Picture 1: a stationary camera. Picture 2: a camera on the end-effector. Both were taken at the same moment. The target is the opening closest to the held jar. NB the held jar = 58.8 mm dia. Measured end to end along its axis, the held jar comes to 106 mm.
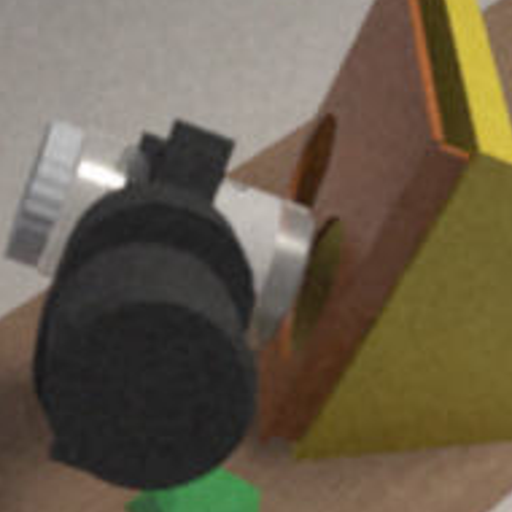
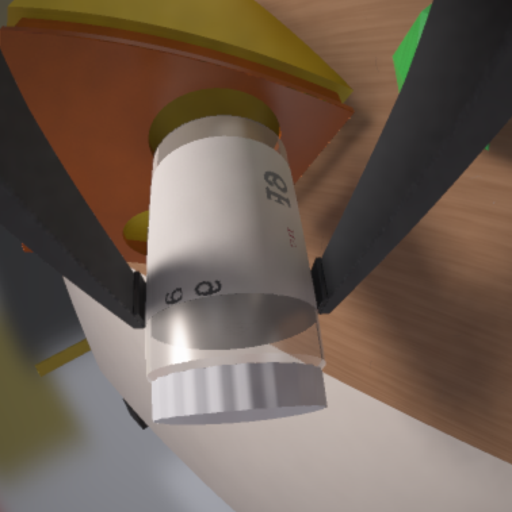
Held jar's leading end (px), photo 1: (283, 279)
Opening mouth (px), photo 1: (311, 286)
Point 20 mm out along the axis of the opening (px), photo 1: (264, 269)
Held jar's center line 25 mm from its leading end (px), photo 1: (225, 258)
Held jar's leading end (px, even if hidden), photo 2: (220, 163)
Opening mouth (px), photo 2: (214, 141)
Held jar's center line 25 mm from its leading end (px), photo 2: (223, 207)
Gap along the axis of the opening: 10.1 mm
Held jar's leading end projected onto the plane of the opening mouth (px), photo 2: (219, 147)
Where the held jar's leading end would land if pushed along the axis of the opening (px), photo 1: (307, 288)
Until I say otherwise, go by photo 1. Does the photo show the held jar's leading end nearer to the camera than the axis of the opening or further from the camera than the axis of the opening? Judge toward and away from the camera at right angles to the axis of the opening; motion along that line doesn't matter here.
Further
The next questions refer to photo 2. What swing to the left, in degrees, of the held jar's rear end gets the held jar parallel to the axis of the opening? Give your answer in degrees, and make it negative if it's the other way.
0
